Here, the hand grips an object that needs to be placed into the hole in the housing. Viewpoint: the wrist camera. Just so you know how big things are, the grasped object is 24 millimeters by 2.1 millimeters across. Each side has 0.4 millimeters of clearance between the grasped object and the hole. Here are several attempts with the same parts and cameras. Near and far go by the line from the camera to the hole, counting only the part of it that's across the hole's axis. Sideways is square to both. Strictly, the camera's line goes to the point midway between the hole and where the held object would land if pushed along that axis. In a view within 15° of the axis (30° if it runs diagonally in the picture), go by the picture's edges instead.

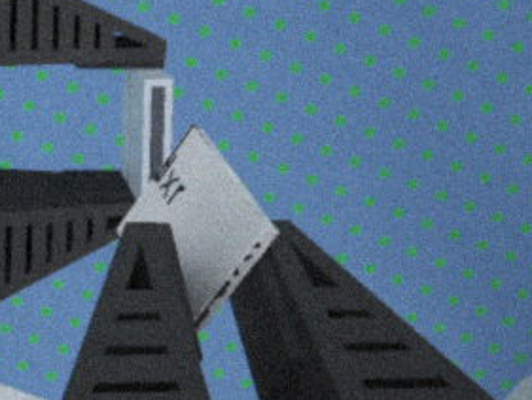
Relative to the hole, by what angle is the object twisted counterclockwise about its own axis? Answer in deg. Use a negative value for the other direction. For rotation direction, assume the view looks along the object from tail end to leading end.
-30
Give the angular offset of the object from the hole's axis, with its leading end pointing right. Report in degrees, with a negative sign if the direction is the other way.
-2
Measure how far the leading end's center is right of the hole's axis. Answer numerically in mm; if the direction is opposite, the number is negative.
-4
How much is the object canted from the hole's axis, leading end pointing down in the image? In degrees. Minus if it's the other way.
-9
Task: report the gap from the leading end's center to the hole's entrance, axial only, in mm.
20 mm

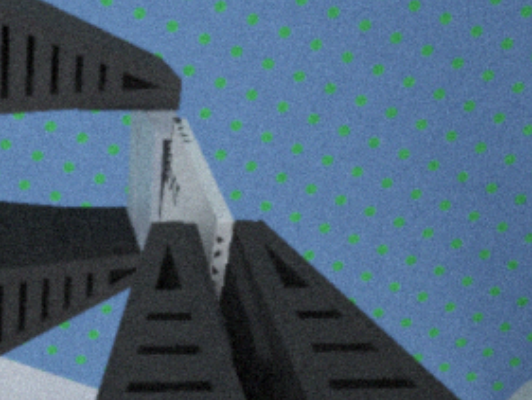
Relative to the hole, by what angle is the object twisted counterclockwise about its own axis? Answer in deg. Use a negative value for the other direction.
-3
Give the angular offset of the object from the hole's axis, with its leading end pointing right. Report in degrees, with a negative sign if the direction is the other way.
4
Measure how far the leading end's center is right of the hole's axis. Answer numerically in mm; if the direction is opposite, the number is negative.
2
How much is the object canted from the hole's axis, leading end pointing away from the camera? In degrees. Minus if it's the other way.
-2
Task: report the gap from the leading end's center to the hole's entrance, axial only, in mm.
1 mm

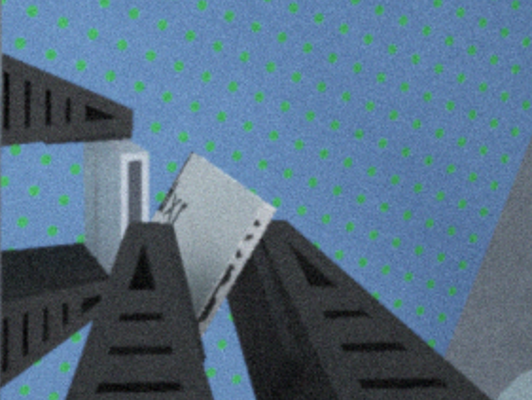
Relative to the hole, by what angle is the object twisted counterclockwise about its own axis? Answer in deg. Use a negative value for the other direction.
-31
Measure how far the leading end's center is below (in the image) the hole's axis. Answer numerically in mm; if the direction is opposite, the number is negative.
-5
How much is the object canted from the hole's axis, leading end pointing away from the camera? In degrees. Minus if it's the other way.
10
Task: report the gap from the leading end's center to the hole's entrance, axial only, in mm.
13 mm

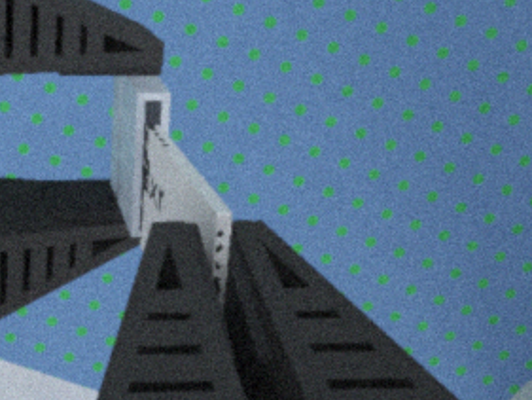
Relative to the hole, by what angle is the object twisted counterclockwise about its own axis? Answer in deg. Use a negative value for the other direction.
0
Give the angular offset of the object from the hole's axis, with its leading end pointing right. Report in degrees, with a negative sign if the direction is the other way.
-3
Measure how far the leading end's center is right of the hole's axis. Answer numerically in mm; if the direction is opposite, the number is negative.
-2
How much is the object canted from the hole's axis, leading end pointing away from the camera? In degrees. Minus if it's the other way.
-2
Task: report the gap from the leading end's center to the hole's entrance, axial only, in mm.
0 mm

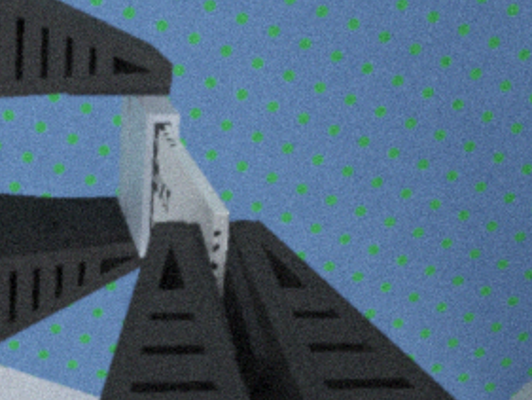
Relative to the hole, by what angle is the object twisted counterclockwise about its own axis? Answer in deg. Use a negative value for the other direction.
0
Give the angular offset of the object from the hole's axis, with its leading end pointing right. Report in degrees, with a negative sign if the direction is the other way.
0
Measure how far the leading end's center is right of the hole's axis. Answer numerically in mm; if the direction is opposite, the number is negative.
0
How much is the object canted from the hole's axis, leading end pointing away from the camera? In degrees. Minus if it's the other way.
0
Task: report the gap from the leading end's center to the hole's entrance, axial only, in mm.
0 mm

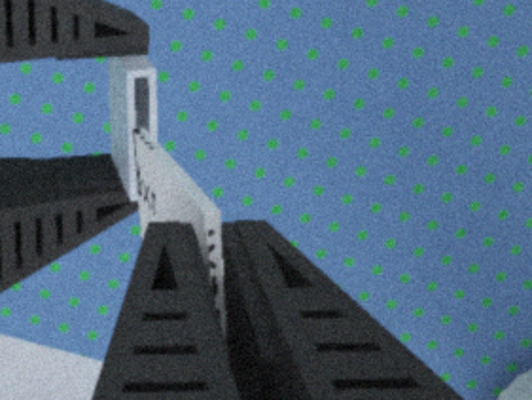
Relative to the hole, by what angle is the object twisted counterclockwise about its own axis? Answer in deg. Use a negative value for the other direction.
3
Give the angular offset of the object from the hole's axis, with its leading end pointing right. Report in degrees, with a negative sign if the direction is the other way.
-6
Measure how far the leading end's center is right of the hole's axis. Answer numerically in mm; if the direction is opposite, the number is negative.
-5
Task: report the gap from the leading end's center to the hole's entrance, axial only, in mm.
16 mm

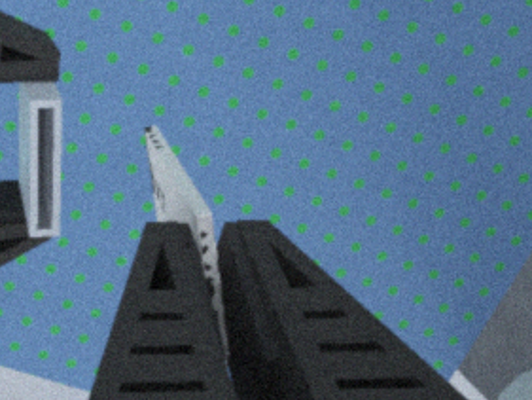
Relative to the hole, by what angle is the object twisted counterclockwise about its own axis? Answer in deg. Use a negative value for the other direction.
10
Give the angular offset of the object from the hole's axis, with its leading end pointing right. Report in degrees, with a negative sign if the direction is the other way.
2
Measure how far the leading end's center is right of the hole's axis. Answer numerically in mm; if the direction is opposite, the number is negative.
17
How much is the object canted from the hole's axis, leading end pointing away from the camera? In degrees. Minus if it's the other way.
2
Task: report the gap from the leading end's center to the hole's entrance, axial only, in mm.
7 mm
